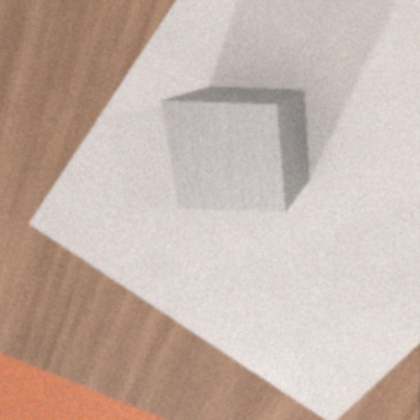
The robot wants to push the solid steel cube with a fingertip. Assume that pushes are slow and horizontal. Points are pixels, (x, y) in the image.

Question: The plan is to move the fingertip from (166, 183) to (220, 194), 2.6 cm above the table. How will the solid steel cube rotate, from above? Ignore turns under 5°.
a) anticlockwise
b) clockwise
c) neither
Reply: a
